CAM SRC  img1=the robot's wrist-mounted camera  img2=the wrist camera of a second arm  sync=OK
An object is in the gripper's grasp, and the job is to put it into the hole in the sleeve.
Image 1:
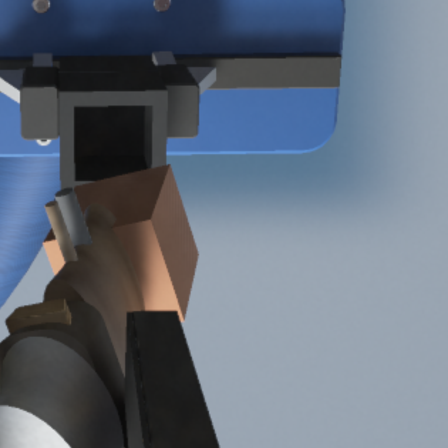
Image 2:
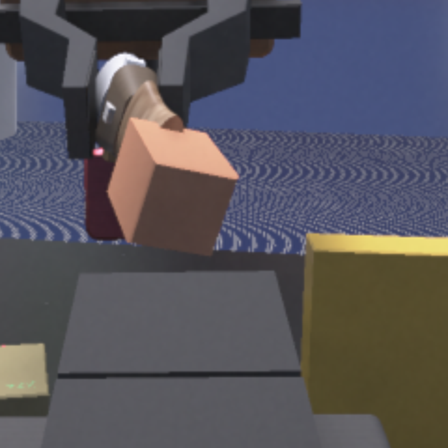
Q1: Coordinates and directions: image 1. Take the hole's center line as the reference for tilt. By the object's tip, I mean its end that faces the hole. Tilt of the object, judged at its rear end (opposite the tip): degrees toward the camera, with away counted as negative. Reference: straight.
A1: -2°
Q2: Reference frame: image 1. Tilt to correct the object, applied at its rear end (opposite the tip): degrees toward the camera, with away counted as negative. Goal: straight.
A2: 2°
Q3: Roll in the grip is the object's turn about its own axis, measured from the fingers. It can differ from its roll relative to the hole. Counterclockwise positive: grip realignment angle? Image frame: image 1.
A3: -19°
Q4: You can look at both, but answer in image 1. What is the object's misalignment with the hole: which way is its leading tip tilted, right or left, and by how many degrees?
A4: Right, 14 degrees
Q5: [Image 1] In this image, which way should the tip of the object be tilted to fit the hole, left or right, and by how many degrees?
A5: Left, 14 degrees
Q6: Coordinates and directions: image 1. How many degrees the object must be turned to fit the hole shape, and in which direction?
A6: 18° clockwise
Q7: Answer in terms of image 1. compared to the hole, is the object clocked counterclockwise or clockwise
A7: counterclockwise
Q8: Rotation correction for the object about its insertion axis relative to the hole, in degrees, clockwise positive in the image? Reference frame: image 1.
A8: +18
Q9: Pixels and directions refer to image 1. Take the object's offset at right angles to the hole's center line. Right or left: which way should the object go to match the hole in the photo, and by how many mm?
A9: Left, 1.8 mm
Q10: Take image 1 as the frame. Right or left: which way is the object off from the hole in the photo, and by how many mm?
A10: Right, 1.8 mm
